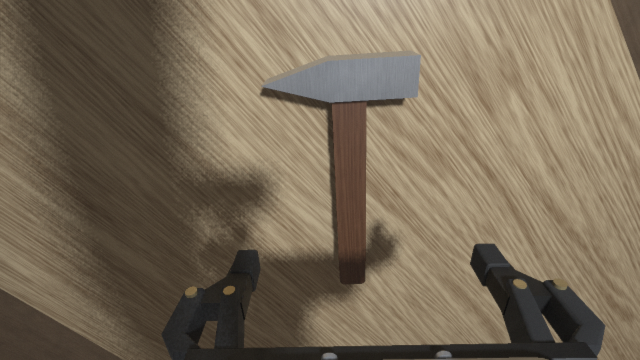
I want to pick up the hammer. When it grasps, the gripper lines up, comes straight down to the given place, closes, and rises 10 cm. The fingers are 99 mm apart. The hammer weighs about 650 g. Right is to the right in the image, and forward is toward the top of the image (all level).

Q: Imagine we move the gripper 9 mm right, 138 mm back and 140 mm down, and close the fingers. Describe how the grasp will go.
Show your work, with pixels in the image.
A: Open fingertips: [302, 270] and [397, 267]
Their height above the table: 9 mm
Way in: clear.
The fingers overlap it by 13 mm from their tips.
Width at the pads: 25 mm
Once gripped, the pads press on it head-on.
Weight: about 650 g
Center of mass: [352, 91], 185 mm horizontally from the middle of where it's gripped
That's more twist than the pads can resist.
Answer: It swings in the fingers, since they grip too far from its center of mass.
